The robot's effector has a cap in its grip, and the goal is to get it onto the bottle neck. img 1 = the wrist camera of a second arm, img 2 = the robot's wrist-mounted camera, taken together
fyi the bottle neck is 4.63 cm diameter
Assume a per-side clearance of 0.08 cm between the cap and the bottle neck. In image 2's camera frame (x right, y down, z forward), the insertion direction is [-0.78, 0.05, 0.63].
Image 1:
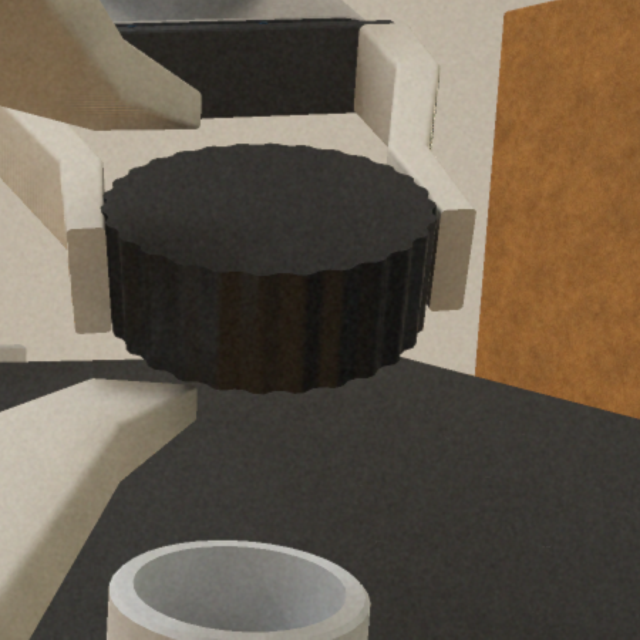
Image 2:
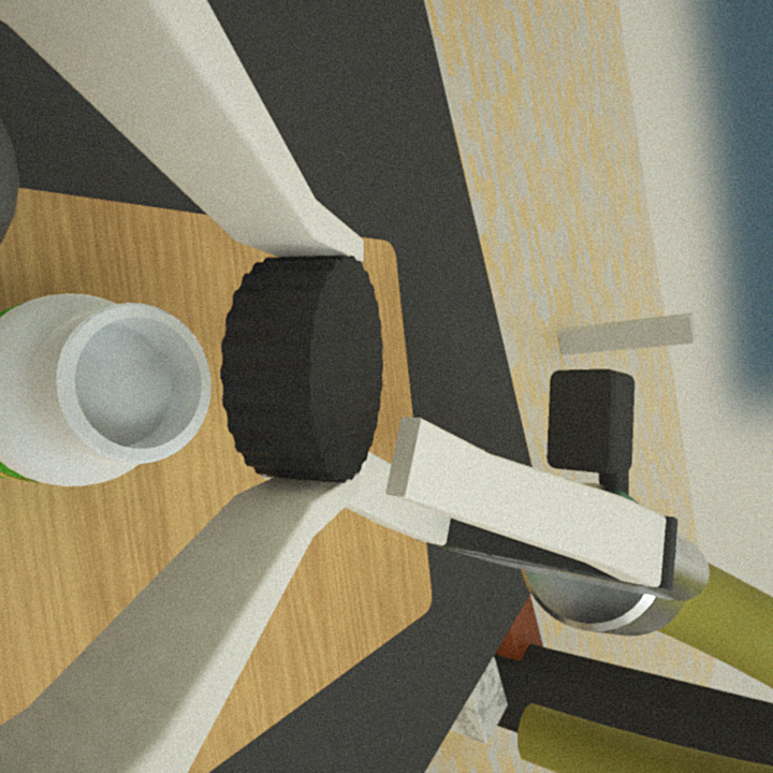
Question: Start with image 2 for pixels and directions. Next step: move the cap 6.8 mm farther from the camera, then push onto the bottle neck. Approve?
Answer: No. That move goes the wrong way. Tilt the cap's rear end 7° up in the image and 23° closer to the camera, pivoting on its leading end. Move the cap 6.8 mm closer to the camera. Then slide it straight on.
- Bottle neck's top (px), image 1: x=239, y=584
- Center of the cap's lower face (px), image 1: x=265, y=304
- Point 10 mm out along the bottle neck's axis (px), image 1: x=243, y=529
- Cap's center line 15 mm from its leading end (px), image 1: x=267, y=222
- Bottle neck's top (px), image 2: x=143, y=382
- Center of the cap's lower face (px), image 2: x=278, y=367
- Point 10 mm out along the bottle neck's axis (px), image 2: x=162, y=380
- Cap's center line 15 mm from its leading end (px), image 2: x=337, y=369
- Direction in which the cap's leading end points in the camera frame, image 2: [-0.96, -0.04, 0.27]
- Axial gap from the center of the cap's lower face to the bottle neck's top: 50.8 mm
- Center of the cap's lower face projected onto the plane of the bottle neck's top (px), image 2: x=165, y=380
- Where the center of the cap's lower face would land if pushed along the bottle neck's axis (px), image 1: x=247, y=600

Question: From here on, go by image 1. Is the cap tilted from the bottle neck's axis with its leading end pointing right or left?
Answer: Right

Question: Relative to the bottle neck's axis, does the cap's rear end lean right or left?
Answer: Left

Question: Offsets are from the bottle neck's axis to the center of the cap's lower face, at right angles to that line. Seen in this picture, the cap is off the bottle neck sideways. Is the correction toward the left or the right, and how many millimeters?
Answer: Toward the left, 1.5 mm

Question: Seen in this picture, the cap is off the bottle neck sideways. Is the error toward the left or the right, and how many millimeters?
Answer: Toward the right, 1.5 mm
